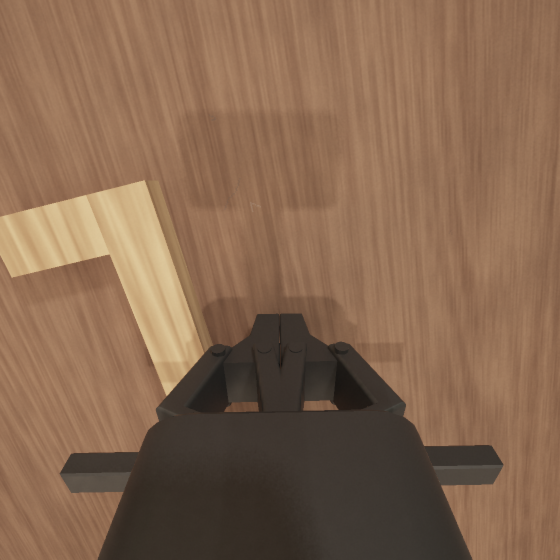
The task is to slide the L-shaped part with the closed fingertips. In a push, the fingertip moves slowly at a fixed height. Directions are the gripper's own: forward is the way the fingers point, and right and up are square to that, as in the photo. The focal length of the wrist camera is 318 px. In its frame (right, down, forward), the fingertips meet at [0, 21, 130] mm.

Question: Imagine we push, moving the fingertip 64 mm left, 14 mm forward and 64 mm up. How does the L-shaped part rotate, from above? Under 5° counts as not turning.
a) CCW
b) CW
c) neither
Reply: a

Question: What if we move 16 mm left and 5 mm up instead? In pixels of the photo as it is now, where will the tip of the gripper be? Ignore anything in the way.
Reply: [238, 322]

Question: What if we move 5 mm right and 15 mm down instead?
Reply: [290, 359]

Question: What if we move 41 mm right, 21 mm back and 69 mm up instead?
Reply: [443, 160]
